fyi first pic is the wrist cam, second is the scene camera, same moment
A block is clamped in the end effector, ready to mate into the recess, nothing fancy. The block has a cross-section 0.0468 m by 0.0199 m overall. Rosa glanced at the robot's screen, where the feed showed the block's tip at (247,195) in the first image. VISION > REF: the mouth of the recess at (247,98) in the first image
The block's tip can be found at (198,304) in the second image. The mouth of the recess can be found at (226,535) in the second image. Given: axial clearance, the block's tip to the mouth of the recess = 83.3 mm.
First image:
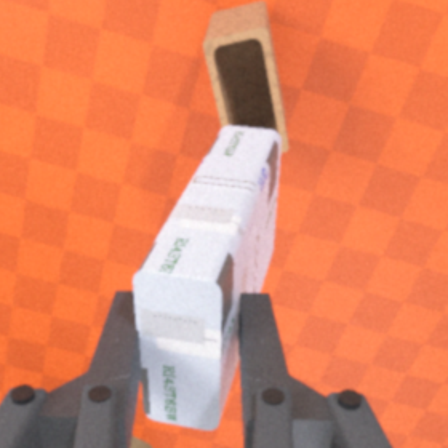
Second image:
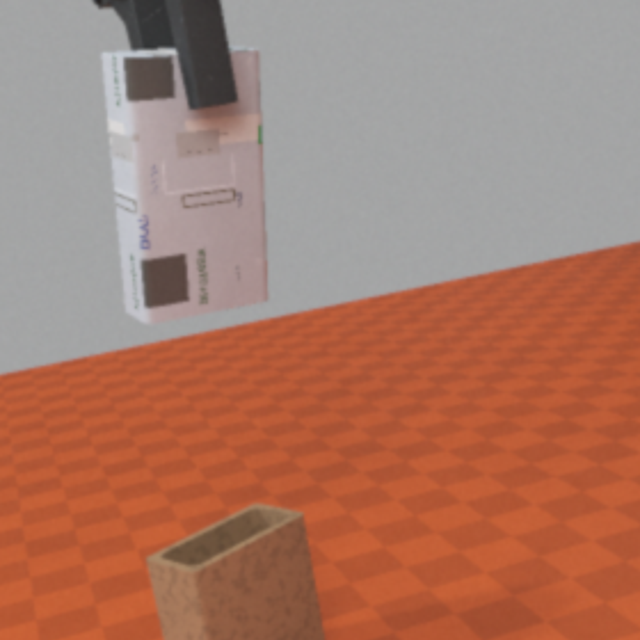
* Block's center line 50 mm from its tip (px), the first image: (211,279)
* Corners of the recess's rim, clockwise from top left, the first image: (211,47), (260,36), (281,146), (235,155)
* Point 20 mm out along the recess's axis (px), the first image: (246,113)
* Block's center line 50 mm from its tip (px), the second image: (188,157)
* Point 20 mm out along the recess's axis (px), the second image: (216,483)
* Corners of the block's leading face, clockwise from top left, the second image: (122,309), (244,286), (272,300), (147,325)
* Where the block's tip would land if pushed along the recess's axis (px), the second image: (240,528)
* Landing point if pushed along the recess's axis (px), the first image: (249,113)
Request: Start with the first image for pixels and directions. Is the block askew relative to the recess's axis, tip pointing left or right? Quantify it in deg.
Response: Right, 10°
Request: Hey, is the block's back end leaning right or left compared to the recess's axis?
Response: Left
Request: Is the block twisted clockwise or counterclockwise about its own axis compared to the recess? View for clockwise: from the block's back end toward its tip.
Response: Clockwise
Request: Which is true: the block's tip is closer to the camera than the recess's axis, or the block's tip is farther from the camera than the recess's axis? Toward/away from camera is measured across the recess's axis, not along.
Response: Farther
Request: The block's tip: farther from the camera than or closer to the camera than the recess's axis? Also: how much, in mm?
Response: Farther, 6.5 mm
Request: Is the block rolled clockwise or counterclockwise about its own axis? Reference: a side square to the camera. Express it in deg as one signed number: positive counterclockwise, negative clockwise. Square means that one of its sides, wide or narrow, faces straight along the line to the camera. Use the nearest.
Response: 18
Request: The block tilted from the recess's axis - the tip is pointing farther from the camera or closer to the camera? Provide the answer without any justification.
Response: Closer
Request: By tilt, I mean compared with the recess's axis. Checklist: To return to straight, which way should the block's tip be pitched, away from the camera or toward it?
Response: The tip should be pitched 3° away from the camera.
